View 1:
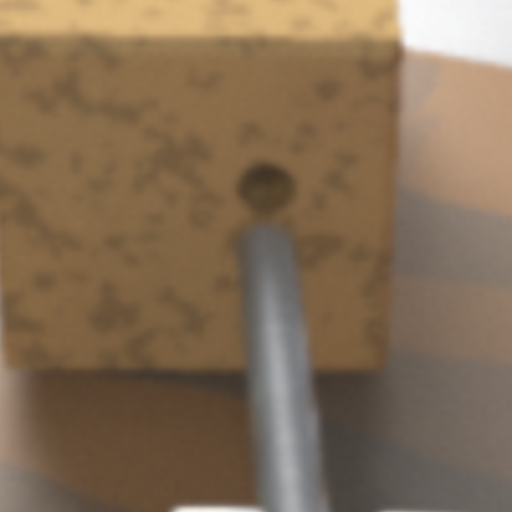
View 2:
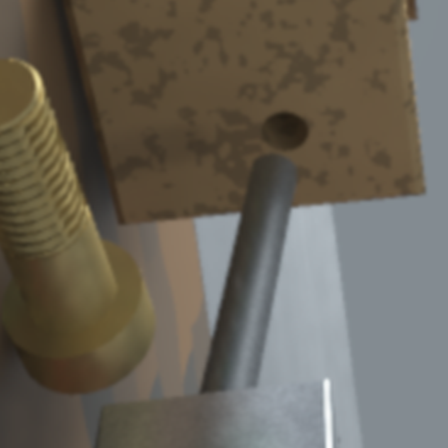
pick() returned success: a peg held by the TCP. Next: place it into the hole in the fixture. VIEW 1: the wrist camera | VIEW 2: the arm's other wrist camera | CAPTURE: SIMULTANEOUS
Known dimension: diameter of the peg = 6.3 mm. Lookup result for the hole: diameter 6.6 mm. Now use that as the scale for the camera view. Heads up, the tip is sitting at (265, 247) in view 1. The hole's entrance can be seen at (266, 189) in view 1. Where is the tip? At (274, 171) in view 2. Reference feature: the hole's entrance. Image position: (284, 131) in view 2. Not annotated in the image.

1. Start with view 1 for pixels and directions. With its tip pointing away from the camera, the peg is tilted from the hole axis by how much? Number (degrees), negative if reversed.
-8
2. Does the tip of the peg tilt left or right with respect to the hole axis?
Left
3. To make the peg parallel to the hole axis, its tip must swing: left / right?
Right
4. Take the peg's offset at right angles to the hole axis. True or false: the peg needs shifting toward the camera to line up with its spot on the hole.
True
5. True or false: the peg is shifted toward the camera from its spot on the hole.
False
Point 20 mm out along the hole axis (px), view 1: (263, 303)
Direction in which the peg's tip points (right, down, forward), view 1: [-0.12, -0.59, 0.80]
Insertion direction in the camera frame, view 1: [-0.04, -0.48, 0.88]
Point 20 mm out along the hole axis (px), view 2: (281, 222)
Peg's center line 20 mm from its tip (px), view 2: (251, 281)
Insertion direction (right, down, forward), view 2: [0.02, -0.49, 0.87]
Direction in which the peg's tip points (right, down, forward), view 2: [0.14, -0.57, 0.81]
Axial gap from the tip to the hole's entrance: 9 mm
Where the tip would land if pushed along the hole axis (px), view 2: (276, 132)
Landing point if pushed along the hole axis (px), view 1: (266, 198)
